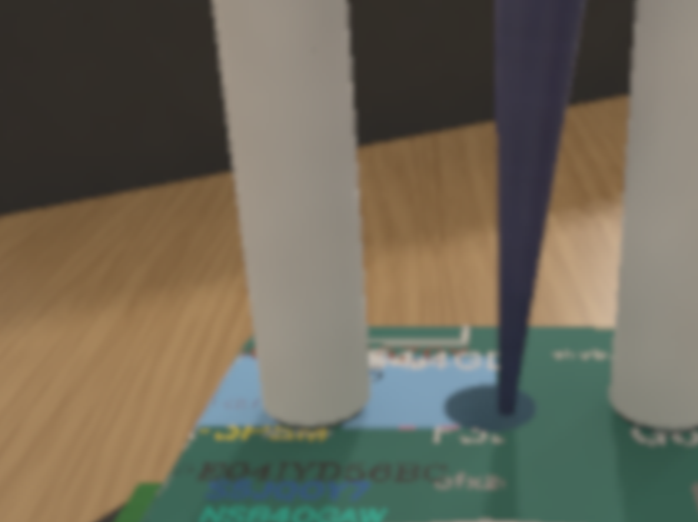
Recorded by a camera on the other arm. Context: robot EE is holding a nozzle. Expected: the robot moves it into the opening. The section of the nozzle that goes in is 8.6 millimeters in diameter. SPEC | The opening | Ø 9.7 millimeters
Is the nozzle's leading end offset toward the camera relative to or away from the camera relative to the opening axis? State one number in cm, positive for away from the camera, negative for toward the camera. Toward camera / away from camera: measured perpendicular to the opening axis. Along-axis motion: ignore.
-0.17
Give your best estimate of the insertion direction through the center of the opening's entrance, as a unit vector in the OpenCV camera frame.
[0.00, 0.90, 0.43]
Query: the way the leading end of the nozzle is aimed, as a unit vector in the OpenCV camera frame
[-0.06, 0.91, 0.41]
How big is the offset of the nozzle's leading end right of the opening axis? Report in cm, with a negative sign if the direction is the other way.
+0.16
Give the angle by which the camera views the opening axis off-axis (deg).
59.4°
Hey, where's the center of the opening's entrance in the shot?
[490, 407]
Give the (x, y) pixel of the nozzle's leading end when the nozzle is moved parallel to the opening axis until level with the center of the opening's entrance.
[506, 415]
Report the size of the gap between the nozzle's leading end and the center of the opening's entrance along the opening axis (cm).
0.04 cm
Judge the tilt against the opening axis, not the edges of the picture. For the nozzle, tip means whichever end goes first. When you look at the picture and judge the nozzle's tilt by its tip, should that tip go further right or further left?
The tip should go further right.
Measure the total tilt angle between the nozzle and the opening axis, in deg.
3.6°
